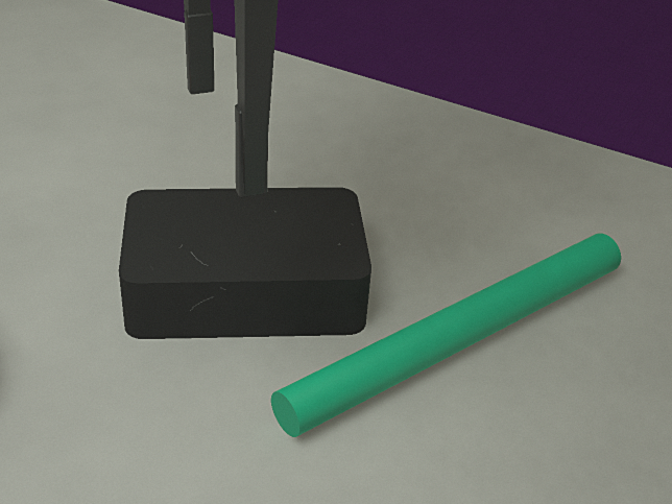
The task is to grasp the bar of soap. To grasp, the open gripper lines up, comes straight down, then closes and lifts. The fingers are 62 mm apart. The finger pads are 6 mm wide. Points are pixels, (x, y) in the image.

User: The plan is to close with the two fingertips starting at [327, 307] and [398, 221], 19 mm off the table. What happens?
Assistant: It slips out as the fingers close.
